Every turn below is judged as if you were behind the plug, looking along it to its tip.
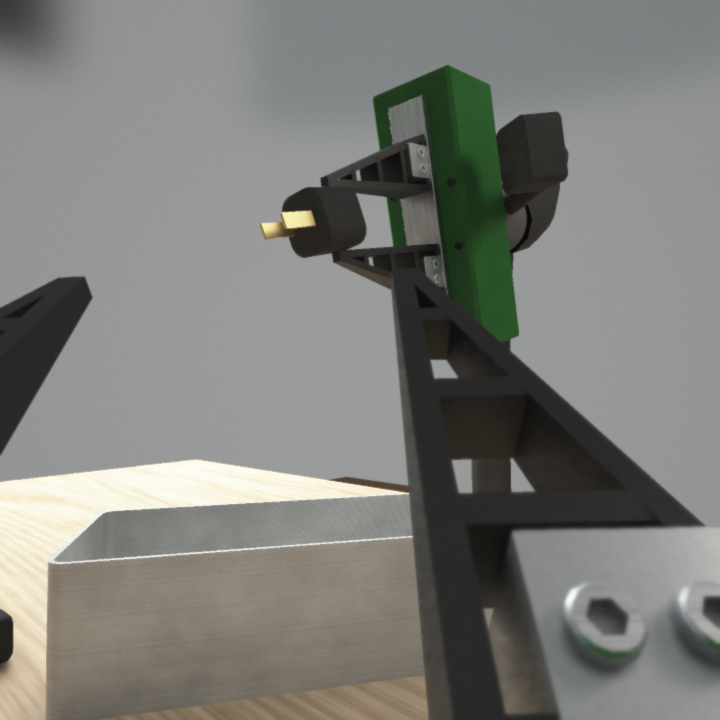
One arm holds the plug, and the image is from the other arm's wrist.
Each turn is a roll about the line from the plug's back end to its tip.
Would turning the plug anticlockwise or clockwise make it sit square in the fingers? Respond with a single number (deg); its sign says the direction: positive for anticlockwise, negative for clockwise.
8
